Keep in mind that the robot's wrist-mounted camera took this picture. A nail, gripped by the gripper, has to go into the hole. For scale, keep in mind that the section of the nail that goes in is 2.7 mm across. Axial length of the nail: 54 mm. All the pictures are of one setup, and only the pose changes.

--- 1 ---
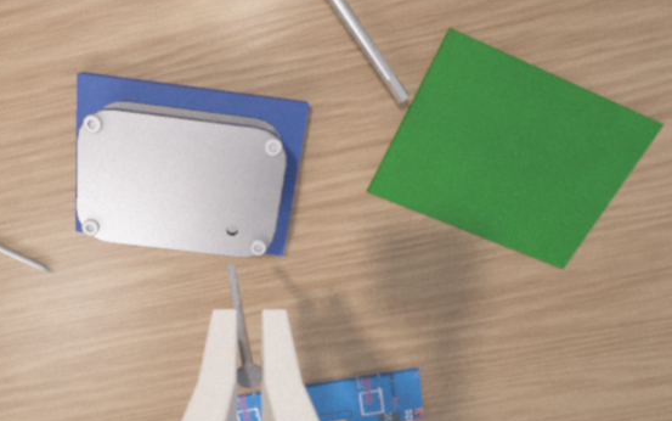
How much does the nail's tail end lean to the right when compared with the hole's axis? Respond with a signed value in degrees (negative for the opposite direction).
6

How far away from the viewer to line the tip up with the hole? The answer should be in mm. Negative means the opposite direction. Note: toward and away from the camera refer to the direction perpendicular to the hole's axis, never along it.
-1.0

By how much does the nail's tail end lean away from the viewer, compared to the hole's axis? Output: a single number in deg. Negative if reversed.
1

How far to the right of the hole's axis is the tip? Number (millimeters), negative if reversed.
0.1
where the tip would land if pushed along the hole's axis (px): x=232, y=233

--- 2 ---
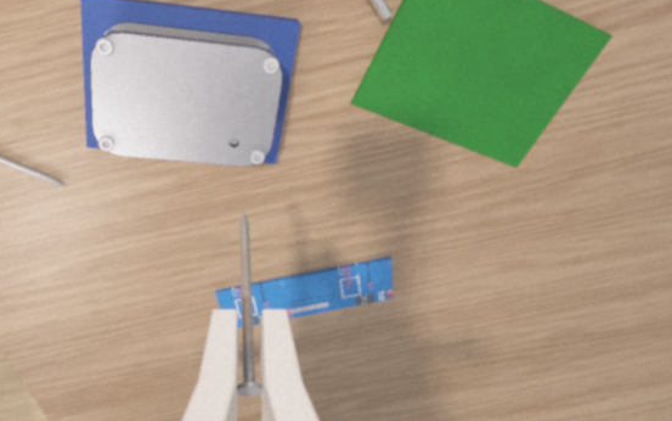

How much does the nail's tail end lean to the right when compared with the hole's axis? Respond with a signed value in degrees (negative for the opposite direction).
-4

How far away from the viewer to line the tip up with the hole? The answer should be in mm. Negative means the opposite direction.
3.3

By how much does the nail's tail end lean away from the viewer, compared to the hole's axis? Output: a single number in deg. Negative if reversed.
17
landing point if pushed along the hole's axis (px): x=233, y=134

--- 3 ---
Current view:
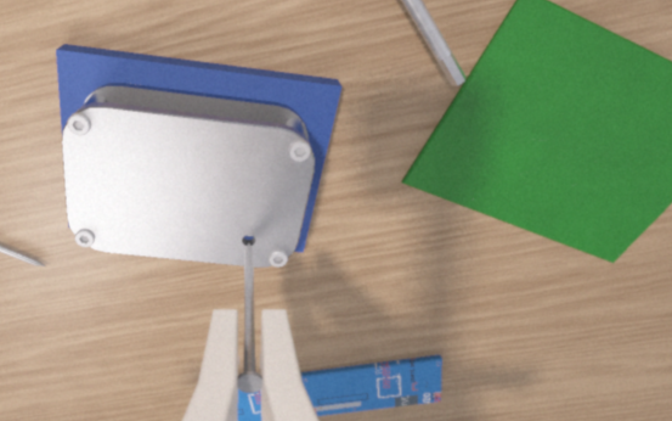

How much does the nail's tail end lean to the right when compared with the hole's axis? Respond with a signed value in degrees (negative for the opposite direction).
0

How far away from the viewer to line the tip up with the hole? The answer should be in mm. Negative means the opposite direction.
0.0

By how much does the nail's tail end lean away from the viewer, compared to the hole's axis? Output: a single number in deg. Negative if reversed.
0

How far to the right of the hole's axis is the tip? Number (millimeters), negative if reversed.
0.0
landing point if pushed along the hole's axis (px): x=248, y=240

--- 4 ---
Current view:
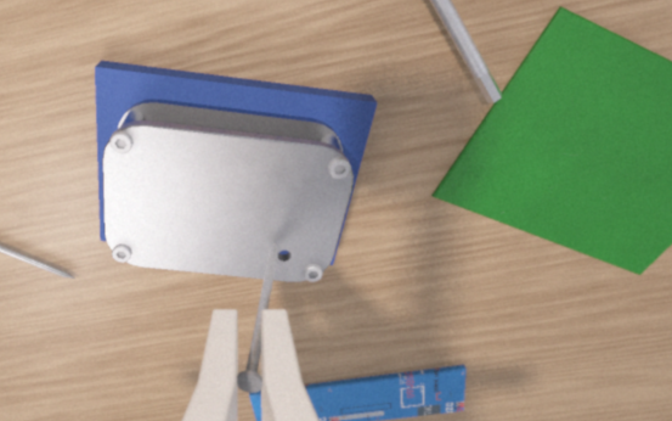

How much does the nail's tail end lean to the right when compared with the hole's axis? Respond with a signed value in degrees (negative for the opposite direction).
-9

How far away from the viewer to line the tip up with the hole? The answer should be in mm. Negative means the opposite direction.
5.0

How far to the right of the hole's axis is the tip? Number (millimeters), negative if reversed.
-2.5
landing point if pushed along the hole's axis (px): x=275, y=243
